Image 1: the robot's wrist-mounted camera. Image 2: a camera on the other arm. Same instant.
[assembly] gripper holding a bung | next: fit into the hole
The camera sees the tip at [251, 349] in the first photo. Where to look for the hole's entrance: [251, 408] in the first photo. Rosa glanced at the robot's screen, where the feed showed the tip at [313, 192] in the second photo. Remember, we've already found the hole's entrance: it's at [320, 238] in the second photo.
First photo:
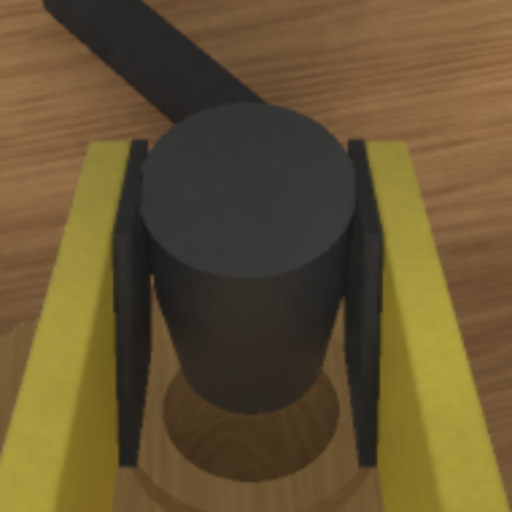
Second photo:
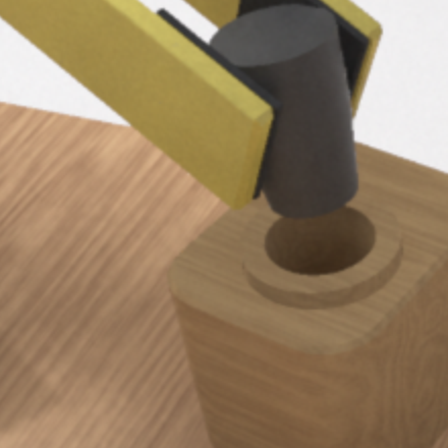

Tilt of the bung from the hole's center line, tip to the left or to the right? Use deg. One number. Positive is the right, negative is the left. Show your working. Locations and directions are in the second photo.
Tip at [313, 192]
20 mm back along its center line: [284, 83]
If it were straight, that would be at [298, 88]
The difference has a component of 12.5 px to the left
At about 6.45 px/mm, that's 12.5 / 6.45 = 1.9 mm
Its rear end leans asin(1.9 / 20) = 5° that way, so its tip points to the right
=> 5

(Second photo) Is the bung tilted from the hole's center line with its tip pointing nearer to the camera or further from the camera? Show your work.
Tip at [313, 192]
20 mm back along its center line: [284, 83]
If it were straight, that would be at [298, 88]
The difference has a component of 8.5 px further from the camera
At about 3.61 px/mm, that's 8.5 / 3.61 = 2.4 mm
Its rear end leans asin(2.4 / 20) = 7° that way, so its tip points nearer to the camera
=> nearer
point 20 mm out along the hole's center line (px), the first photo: [251, 284]
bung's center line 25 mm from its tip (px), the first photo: [247, 207]
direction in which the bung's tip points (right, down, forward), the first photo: [0.02, 0.64, 0.77]
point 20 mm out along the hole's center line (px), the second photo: [305, 141]
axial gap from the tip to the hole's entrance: 9.8 mm
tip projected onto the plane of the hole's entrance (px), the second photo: [320, 238]
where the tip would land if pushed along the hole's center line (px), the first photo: [251, 407]
